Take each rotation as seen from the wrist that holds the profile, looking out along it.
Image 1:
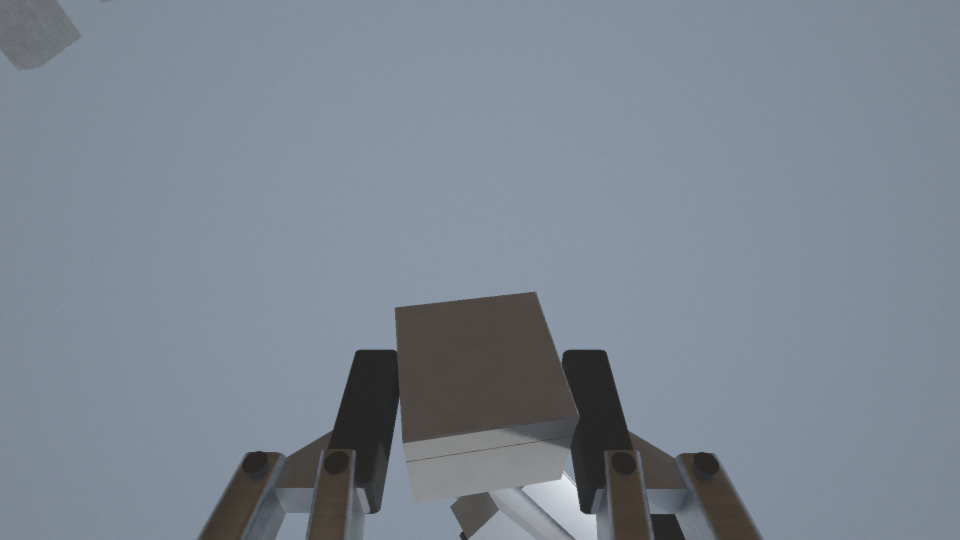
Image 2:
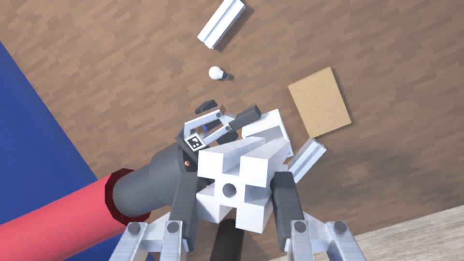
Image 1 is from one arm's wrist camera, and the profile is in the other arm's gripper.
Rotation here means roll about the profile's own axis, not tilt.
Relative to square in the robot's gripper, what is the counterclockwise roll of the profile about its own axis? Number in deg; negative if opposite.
-5
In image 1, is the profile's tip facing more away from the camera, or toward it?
Toward
